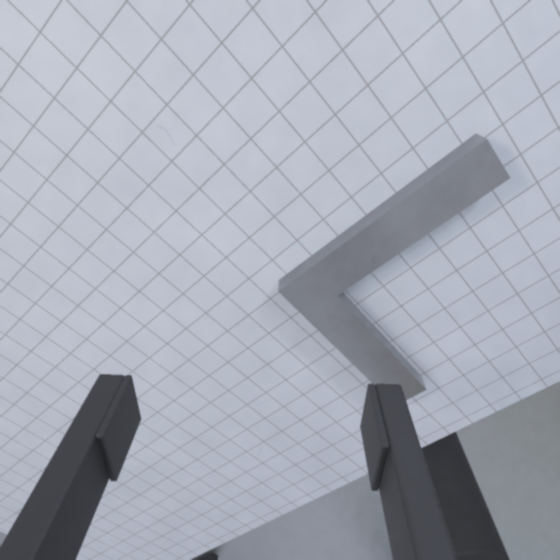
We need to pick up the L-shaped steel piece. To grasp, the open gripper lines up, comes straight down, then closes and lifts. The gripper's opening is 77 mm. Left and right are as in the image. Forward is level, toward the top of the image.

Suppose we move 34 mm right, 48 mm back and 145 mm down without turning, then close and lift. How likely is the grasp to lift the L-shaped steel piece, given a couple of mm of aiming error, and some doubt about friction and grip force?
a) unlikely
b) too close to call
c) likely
c

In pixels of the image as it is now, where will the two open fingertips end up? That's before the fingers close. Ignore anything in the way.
(264, 291) and (373, 294)

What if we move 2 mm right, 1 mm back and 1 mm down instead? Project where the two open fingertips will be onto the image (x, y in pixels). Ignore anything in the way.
(145, 396) and (369, 404)

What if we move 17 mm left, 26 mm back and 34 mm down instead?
(134, 380) and (306, 386)

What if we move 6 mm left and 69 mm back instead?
(151, 511) and (331, 518)

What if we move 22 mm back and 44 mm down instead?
(177, 358) and (343, 364)
